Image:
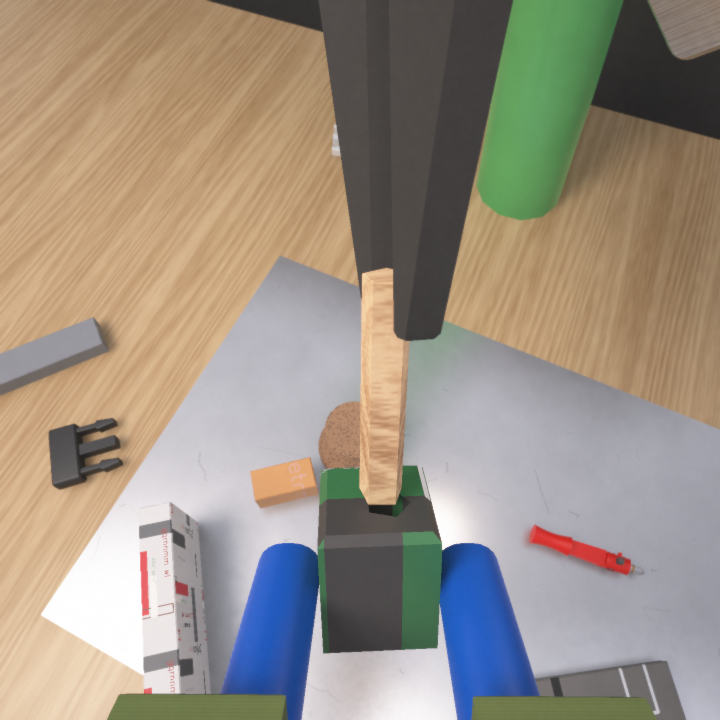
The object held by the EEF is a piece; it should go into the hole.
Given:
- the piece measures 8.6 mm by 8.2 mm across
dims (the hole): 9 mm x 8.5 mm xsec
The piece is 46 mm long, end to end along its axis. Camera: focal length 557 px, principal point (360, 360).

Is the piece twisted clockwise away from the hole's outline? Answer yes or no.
No
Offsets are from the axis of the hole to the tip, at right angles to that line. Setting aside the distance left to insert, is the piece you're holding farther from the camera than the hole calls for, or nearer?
Farther
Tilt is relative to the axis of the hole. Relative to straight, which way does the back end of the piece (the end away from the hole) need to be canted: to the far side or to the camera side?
Far side
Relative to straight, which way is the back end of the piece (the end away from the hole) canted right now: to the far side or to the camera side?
Camera side
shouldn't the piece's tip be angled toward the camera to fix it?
yes
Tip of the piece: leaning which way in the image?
Left
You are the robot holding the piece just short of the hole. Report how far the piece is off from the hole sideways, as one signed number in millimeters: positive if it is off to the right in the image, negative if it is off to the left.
-1.3 mm
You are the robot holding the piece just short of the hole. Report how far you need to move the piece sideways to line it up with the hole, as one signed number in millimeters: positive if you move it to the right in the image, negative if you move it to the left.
+1.3 mm
